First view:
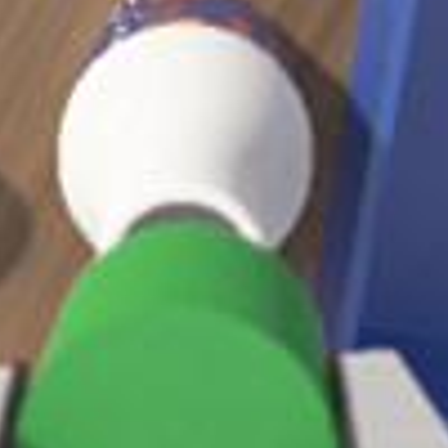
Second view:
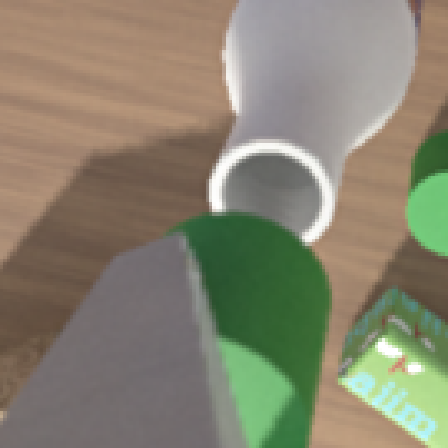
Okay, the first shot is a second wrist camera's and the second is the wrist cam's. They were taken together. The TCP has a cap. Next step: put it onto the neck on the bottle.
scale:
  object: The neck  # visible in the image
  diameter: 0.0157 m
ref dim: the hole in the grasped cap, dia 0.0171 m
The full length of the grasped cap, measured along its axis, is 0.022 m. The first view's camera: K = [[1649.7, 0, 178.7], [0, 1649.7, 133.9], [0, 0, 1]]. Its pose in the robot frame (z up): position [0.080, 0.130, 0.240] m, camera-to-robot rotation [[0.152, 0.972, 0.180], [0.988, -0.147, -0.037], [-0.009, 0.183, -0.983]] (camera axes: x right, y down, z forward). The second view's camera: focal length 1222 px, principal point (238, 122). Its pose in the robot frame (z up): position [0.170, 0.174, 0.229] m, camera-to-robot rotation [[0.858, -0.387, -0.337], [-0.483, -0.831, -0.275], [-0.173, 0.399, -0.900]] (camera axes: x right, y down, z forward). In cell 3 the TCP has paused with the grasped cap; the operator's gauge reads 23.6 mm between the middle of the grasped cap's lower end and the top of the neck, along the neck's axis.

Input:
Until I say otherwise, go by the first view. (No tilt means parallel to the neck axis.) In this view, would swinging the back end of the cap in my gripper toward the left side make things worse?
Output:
Yes
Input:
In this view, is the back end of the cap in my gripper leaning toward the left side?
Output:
Yes
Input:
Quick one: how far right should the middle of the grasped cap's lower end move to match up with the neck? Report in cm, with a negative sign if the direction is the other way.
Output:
-0.06
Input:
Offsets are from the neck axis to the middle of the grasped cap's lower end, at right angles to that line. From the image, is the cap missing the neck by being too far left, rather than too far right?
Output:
No
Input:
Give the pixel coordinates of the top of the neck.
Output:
(182, 269)
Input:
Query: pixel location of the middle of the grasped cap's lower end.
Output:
(188, 351)
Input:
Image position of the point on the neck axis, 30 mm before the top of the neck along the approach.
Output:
(179, 378)
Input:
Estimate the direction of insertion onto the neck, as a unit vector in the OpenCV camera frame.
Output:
[0.01, -0.18, 0.98]
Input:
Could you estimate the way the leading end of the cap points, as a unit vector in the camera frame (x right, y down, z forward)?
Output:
[0.05, -0.19, 0.98]
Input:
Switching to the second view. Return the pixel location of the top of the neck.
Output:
(271, 197)
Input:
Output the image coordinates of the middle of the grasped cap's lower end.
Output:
(236, 292)
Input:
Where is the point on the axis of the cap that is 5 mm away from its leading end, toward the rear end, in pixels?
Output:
(229, 319)
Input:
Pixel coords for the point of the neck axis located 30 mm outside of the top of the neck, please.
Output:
(227, 330)
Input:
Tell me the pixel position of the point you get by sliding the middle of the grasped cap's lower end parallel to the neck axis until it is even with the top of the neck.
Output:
(270, 193)
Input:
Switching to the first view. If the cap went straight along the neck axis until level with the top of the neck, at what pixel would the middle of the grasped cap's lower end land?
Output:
(189, 269)
